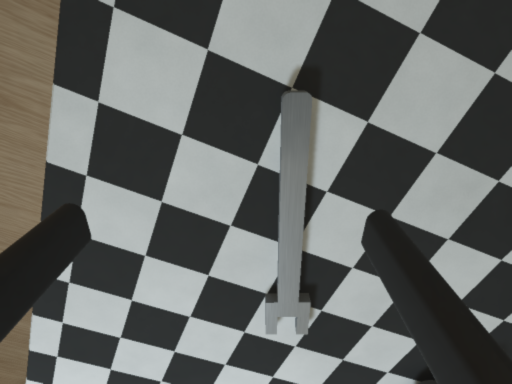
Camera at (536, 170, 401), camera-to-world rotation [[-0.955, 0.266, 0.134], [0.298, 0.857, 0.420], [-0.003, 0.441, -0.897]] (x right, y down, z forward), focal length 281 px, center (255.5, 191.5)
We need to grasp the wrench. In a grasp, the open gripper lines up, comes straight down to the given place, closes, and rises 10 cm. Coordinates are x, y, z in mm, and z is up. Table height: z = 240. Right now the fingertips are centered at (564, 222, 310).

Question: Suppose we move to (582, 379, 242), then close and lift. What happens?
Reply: The fingers miss it, and close on air.

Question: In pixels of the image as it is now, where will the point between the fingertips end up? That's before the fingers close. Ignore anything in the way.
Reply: (277, 337)

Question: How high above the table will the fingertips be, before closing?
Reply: 2 mm

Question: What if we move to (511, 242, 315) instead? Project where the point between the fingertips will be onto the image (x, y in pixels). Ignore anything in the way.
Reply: (376, 239)

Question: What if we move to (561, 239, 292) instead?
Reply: (247, 230)

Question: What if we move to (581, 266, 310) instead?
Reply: (224, 313)

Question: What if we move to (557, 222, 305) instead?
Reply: (244, 213)

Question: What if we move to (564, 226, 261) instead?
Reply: (238, 181)

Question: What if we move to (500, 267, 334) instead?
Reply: (439, 321)

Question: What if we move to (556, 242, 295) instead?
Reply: (260, 237)

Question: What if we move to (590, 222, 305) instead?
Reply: (169, 233)
